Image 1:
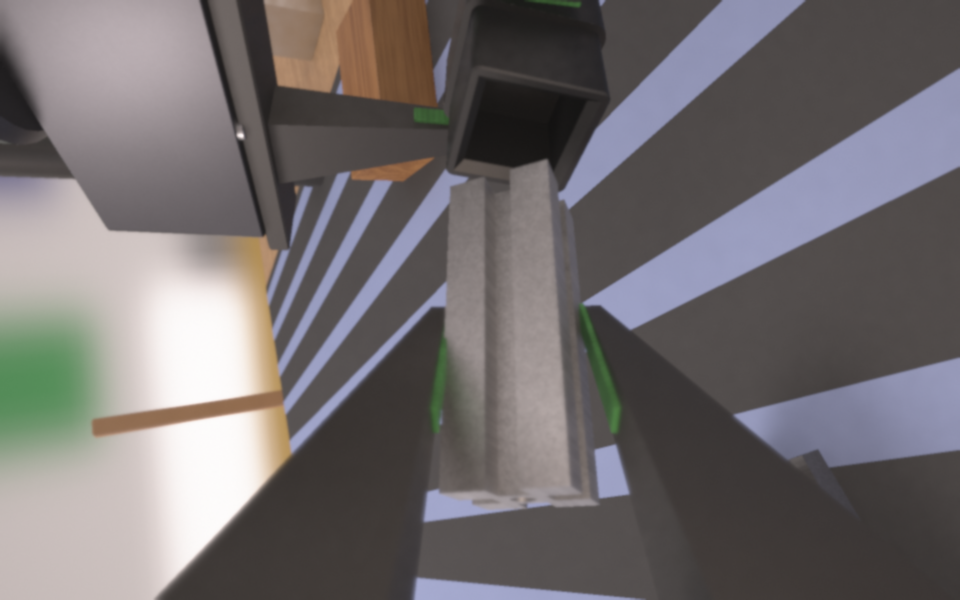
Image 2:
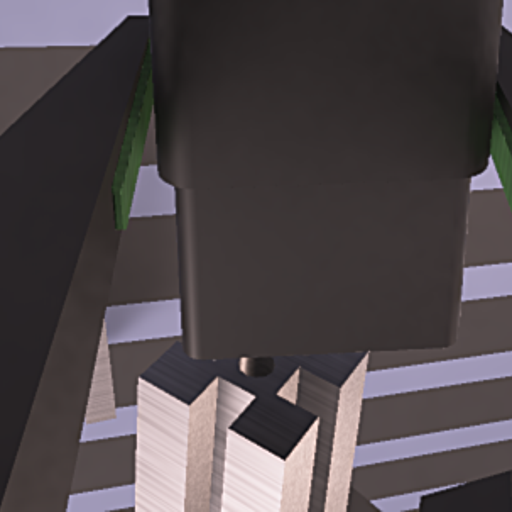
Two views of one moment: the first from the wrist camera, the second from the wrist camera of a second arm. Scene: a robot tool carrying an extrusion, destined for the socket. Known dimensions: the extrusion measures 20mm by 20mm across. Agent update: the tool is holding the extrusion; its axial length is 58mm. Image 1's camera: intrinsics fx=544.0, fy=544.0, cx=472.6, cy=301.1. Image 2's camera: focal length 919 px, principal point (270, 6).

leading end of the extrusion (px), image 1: (514, 203)
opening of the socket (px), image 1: (522, 138)
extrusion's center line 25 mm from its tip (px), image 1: (517, 310)
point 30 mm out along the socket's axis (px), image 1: (527, 250)
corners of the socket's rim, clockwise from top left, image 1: (486, 86), (588, 107), (552, 181), (463, 165)
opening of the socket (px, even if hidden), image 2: (309, 269)
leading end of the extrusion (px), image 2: (257, 364)
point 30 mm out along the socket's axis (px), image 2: (306, 466)
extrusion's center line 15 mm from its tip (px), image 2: (248, 457)
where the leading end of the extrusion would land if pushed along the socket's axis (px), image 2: (255, 273)
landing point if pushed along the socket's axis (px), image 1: (512, 159)
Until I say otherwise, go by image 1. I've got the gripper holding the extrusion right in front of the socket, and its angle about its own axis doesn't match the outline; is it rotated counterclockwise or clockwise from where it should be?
It's rotated 36° counterclockwise from where it should be.
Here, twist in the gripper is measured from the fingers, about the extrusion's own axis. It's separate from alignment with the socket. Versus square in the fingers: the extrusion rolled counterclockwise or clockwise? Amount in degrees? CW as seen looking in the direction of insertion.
21 degrees counterclockwise
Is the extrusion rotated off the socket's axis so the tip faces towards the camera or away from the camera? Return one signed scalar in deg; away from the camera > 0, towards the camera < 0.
-5
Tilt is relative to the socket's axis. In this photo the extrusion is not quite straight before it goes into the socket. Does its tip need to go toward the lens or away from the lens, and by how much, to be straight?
Away from the lens, 5°
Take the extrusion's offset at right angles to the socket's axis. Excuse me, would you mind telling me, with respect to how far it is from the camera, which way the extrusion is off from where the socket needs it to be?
Too far from the camera
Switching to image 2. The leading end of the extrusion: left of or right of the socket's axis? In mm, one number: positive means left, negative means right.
6.1
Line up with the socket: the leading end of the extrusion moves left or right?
right
